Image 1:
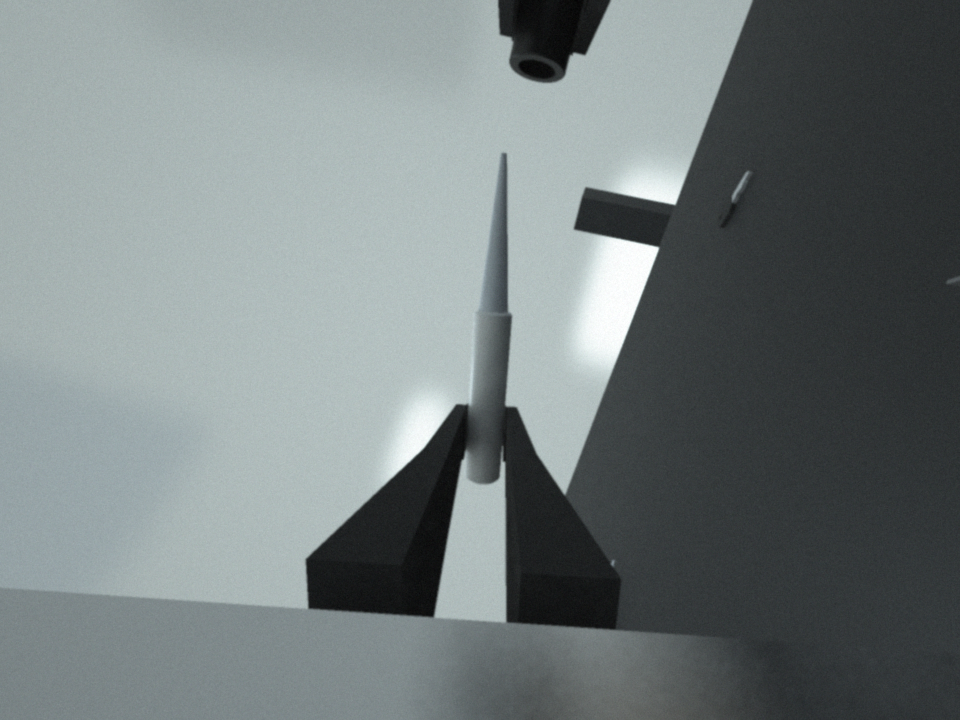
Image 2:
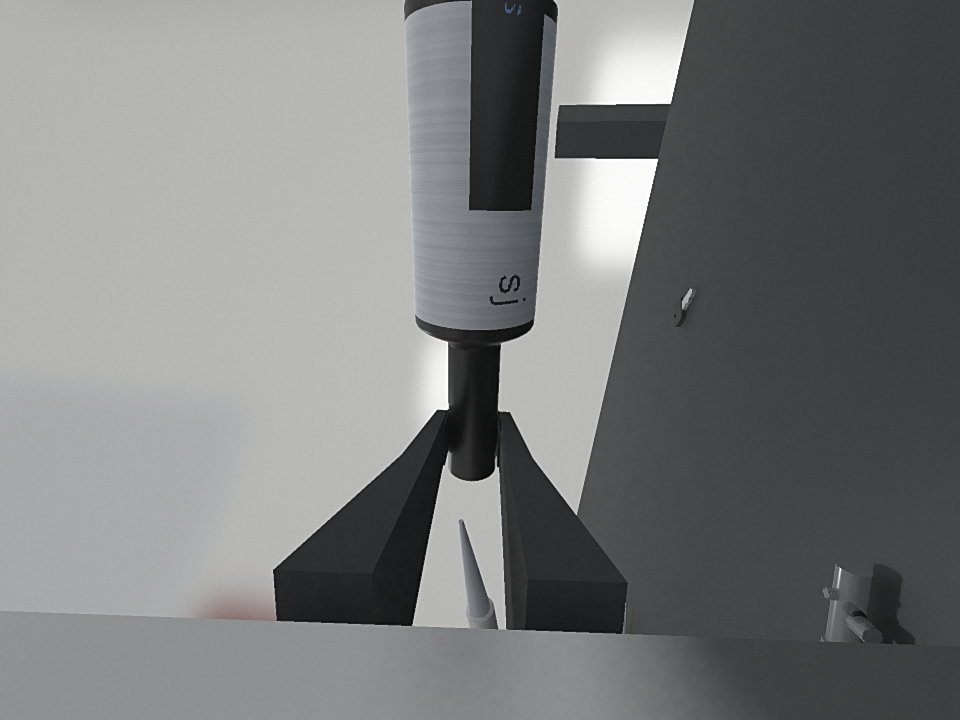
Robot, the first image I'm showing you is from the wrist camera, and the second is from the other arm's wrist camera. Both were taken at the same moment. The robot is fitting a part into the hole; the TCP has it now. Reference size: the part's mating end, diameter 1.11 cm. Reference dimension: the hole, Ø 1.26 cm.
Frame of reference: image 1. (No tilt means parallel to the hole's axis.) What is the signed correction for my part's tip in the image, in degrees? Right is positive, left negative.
10°
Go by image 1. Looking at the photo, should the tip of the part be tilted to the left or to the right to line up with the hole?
To the right.
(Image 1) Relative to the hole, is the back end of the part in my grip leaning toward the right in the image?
Yes
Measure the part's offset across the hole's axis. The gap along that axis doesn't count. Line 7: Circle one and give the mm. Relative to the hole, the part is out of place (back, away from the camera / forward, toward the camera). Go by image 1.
Forward, toward the camera, 1.2 mm
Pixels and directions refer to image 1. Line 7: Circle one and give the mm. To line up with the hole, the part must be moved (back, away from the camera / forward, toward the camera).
Back, away from the camera, 1.2 mm
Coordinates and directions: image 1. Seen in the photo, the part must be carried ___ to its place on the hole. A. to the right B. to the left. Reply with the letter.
A
